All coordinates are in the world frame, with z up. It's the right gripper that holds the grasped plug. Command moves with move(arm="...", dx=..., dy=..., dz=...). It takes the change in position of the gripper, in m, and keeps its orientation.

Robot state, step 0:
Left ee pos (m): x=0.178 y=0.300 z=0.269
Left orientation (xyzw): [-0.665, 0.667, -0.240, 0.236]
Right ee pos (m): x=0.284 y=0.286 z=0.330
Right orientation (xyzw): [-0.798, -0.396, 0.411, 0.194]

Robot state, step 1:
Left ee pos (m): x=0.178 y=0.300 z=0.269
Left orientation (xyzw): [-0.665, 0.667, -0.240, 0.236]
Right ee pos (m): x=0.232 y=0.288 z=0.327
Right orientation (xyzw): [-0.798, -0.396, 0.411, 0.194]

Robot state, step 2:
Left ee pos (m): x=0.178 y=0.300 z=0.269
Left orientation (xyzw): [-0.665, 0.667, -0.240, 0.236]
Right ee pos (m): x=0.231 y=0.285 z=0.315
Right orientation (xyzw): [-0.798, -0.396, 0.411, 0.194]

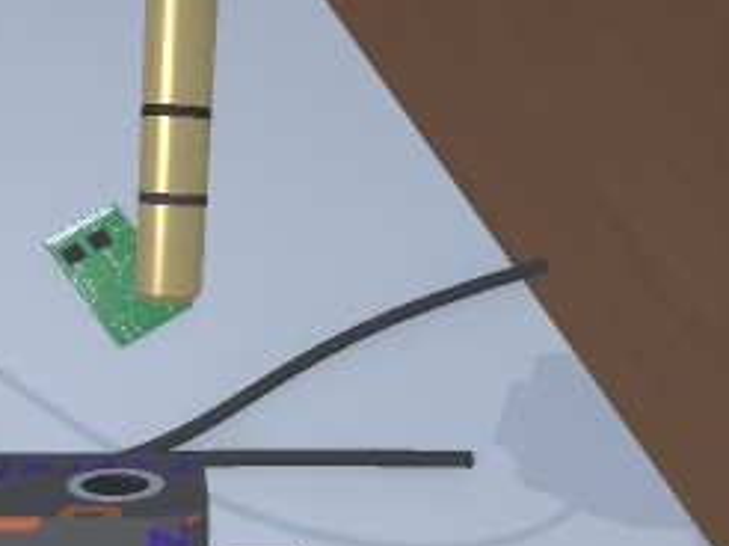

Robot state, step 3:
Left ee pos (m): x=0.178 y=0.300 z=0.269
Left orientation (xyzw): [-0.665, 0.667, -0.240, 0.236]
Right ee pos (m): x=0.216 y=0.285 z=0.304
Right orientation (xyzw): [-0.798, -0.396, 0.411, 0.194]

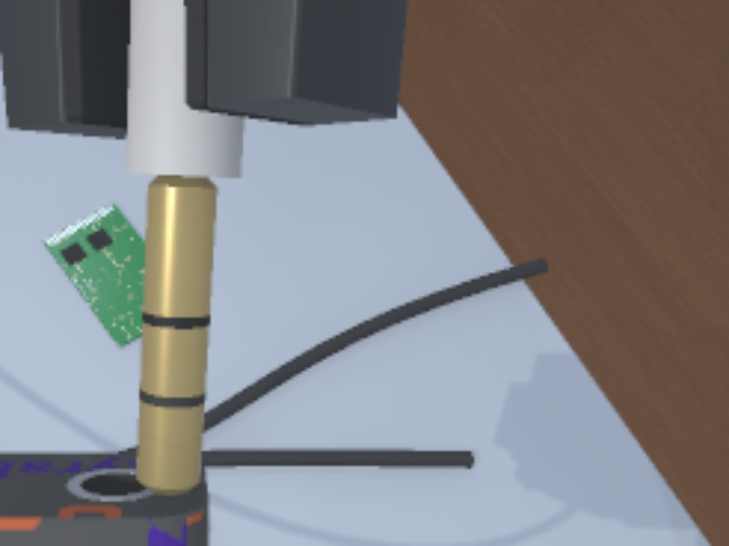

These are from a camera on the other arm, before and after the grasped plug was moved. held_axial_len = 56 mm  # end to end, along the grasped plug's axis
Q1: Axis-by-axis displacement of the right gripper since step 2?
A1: x=-0.015 y=0.000 z=-0.011
